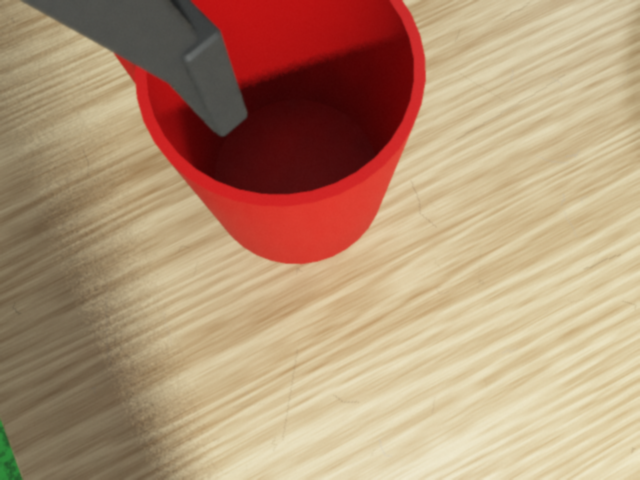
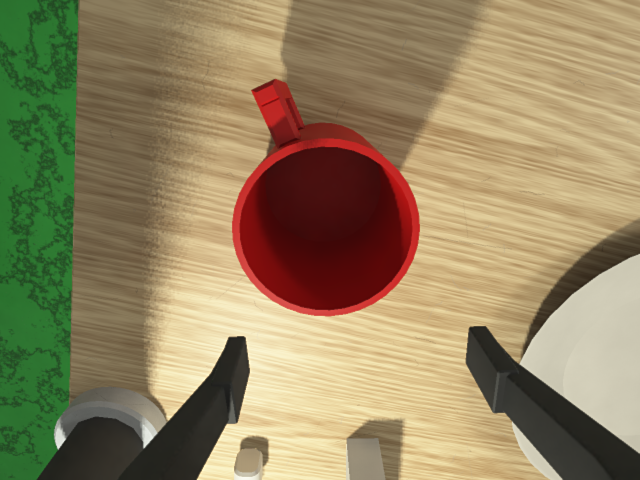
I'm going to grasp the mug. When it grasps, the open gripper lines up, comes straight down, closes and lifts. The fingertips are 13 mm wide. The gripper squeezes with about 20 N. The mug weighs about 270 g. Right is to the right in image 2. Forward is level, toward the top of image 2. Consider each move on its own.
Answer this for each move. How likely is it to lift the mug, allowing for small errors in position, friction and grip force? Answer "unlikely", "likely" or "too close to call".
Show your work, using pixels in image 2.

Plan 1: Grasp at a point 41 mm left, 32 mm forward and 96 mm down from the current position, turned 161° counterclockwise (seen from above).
Open fingertips: [198, 176] and [335, 213]
Their height above the table: 63 mm
Way in: clear.
The fingers overlap it by 39 mm from their tips.
Width at the pads: 3 mm
Once gripped, the pads press on it head-on.
Weight: about 270 g
Center of mass: [320, 193], 38 mm horizontally from the middle of where it's gripped
The pads can hold that.
Answer: likely

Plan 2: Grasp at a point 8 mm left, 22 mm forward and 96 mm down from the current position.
Open fingertips: [258, 215] and [395, 209]
Their height above the table: 63 mm
Way in: a finger hits the mug at [236, 254].
Answer: unlikely

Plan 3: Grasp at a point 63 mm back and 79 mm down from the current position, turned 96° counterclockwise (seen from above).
Open fingertips: [331, 302] and [349, 409]
Their height above the table: 80 mm
Way in: a finger hits the mug at [346, 312].
Answer: unlikely
